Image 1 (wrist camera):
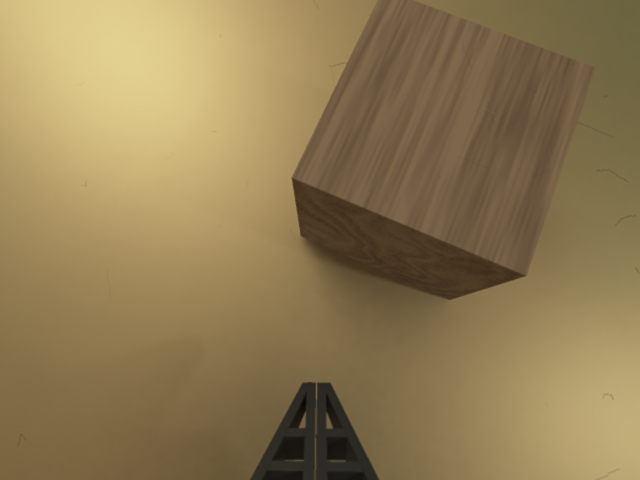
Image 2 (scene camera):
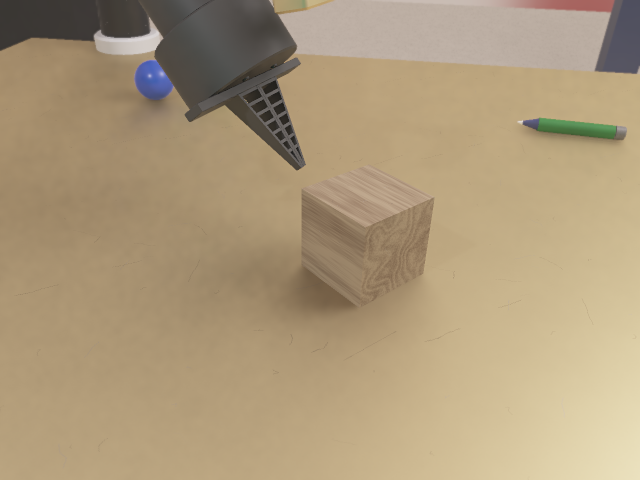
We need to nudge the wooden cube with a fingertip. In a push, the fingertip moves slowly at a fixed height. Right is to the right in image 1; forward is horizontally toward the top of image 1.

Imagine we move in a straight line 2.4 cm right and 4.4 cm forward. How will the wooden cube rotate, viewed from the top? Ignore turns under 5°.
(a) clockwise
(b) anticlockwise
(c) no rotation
c

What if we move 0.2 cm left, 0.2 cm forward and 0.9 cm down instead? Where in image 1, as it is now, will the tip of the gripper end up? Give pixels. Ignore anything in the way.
(310, 379)

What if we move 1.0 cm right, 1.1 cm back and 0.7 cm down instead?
(359, 435)

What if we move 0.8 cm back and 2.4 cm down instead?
(316, 411)
